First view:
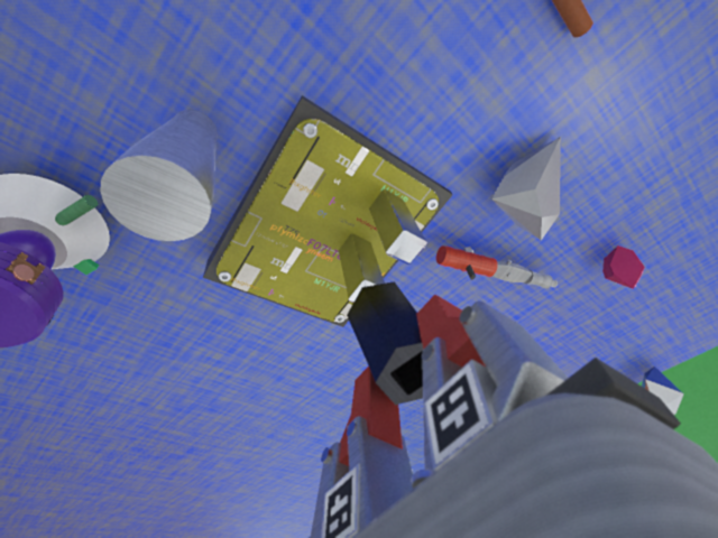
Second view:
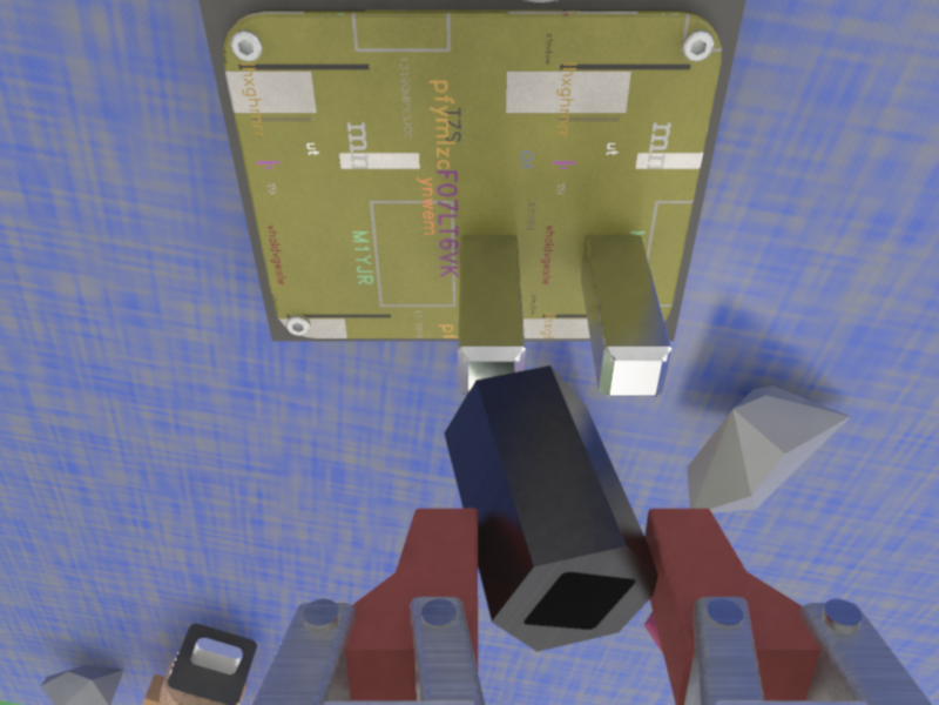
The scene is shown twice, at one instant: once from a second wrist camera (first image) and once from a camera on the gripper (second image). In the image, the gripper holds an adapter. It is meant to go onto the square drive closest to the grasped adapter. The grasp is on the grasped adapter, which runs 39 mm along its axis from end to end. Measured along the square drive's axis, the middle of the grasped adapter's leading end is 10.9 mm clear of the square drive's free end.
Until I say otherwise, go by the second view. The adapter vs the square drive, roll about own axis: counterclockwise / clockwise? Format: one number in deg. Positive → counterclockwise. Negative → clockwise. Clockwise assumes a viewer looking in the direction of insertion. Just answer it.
-26

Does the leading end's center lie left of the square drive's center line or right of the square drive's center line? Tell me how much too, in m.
Right, 0.0041 m

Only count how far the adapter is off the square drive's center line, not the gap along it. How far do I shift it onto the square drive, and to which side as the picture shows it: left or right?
4.1 mm to the left

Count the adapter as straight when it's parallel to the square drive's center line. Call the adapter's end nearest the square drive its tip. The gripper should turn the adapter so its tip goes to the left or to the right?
So the tip goes to the right.

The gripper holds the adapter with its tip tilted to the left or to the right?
The tip is tilted to the left.
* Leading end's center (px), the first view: (378,308)
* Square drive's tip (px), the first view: (368,298)
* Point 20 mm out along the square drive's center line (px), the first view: (378,332)
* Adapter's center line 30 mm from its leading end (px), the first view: (405,355)
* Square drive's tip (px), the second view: (491,378)
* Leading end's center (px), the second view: (515,417)
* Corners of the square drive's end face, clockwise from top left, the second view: (463,358), (519,358), (517,397), (464,397)
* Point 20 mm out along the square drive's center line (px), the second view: (493,458)
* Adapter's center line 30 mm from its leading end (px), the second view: (562,553)
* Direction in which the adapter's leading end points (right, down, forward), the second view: [-0.21, -0.64, 0.74]
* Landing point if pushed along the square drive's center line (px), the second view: (513,376)
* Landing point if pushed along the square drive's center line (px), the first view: (373,291)
